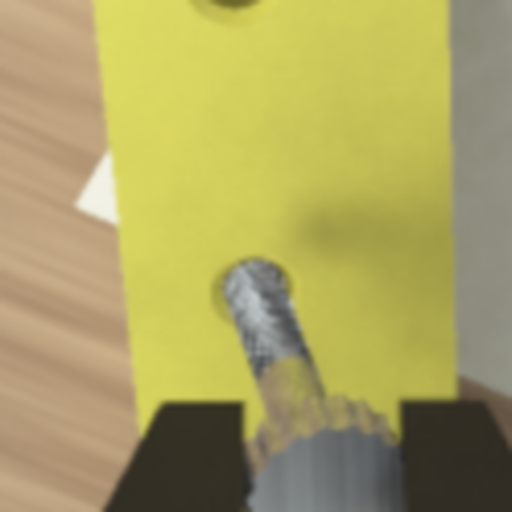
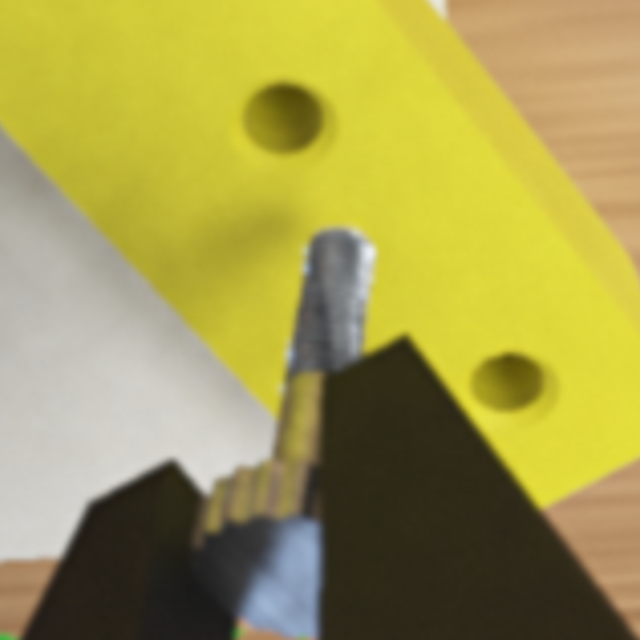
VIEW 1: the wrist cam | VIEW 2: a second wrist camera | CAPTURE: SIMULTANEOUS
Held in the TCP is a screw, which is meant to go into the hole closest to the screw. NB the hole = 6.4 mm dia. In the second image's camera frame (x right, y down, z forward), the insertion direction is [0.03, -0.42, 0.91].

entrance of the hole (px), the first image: (257, 294)
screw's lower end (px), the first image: (252, 283)
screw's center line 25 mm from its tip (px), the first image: (322, 475)
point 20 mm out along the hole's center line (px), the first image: (252, 450)
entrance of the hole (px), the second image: (283, 126)
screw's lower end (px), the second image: (340, 248)
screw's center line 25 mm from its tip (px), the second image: (296, 544)
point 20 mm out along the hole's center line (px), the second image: (288, 281)
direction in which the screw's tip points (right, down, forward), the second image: [0.18, -0.56, 0.81]
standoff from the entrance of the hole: 8 mm
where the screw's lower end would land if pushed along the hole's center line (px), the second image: (335, 191)
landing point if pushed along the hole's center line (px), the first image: (254, 228)
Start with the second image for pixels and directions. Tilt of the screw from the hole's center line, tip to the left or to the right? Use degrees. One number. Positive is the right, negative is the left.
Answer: 9
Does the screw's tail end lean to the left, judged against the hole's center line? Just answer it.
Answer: yes
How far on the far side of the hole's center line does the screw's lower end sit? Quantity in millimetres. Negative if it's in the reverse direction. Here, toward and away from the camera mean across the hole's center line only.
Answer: 6
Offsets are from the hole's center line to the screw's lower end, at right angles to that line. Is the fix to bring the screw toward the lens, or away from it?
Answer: Toward the lens, 6 mm.
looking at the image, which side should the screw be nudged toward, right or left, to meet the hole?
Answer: left
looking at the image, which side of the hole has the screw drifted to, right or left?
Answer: right
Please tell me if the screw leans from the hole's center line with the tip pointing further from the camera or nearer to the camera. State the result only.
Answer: nearer
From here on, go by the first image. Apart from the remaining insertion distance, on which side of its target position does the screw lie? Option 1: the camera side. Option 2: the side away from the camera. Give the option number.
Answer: 1
